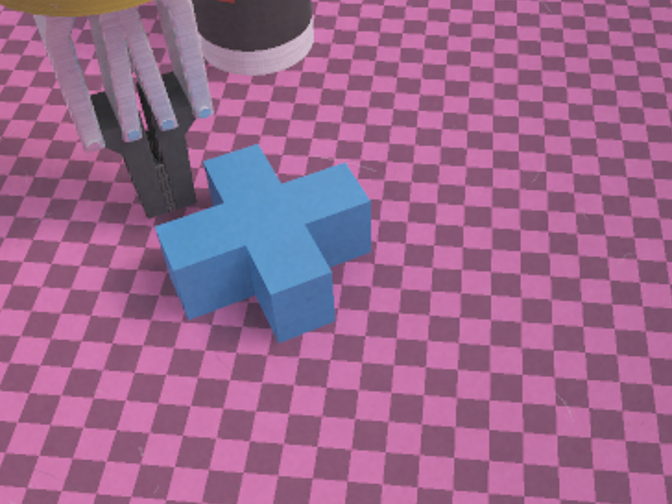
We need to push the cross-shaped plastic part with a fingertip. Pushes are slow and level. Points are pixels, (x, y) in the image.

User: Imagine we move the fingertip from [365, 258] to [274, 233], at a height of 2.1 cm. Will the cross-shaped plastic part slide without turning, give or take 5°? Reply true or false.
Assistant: true
